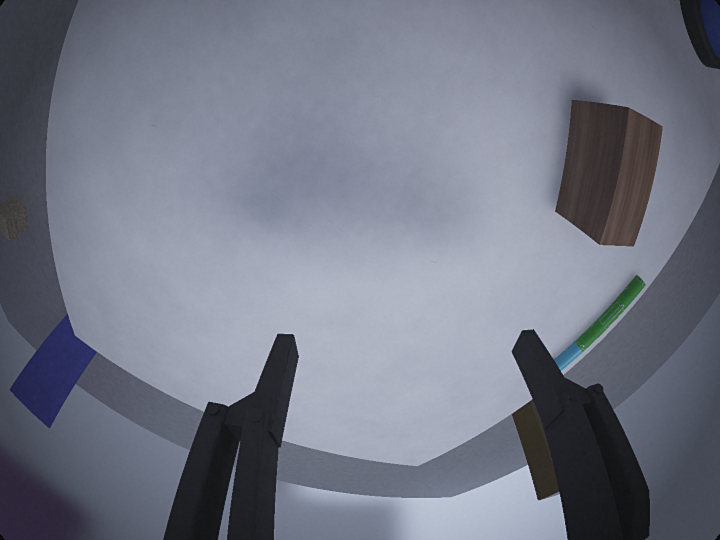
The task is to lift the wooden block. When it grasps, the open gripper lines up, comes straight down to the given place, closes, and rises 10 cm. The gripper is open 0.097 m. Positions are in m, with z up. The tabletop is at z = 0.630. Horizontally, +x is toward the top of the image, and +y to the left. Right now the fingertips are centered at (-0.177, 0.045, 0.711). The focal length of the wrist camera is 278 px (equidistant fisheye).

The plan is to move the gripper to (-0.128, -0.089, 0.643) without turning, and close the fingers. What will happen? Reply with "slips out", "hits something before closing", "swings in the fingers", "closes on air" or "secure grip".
secure grip
